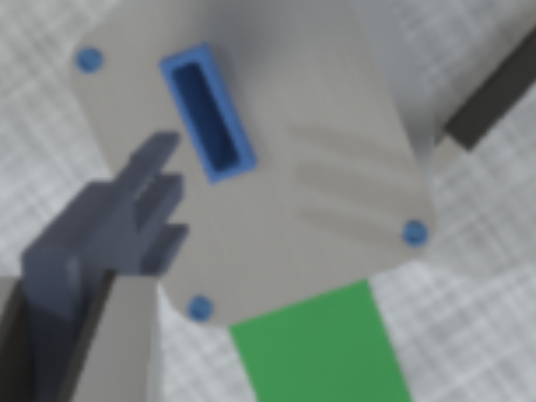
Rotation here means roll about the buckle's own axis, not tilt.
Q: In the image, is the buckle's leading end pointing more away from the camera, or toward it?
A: Away
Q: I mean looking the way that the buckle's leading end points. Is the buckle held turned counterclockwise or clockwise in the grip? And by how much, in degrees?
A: Counterclockwise, 3.5°
